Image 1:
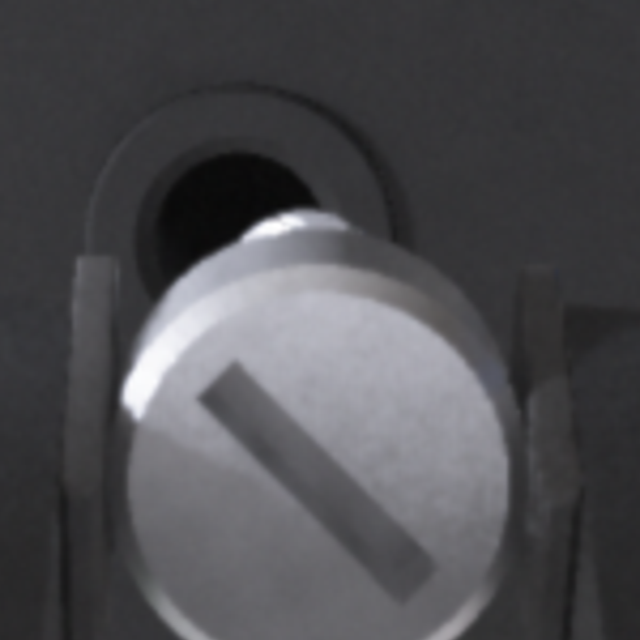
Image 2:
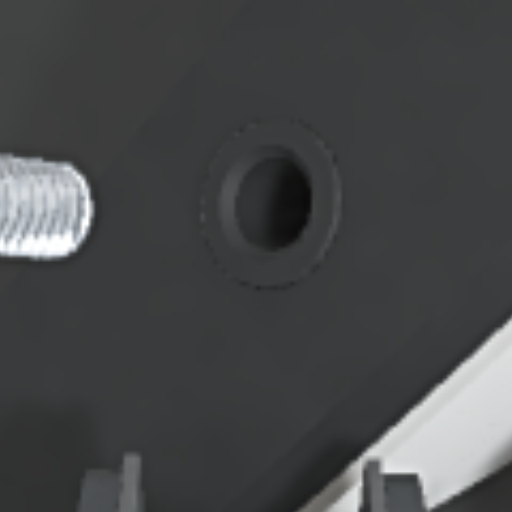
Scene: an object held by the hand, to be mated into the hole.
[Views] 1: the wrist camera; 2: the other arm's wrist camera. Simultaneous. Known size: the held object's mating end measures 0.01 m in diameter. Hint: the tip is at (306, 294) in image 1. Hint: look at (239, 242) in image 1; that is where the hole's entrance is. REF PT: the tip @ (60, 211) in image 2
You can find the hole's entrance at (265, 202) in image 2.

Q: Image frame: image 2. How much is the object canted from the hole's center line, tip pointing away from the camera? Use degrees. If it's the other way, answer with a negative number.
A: -1
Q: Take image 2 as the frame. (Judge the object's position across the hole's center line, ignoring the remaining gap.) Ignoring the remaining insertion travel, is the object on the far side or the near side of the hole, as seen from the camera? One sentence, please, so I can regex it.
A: It is on the far side.
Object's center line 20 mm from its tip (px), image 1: (312, 390)
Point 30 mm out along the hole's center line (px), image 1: (227, 369)
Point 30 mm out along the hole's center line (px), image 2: (91, 172)
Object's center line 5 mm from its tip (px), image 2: (24, 207)
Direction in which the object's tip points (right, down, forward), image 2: [0.64, 0.11, 0.76]
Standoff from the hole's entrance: 29.6 mm
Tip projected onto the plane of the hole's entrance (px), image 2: (233, 235)
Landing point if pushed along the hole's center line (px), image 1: (306, 180)
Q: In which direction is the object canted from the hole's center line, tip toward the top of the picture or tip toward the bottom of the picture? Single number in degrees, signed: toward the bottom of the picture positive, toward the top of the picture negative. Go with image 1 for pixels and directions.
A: +1
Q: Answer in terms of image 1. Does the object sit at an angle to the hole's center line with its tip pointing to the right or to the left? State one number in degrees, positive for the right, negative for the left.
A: -1
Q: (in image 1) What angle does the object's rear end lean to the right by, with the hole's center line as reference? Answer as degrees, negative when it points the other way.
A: +1
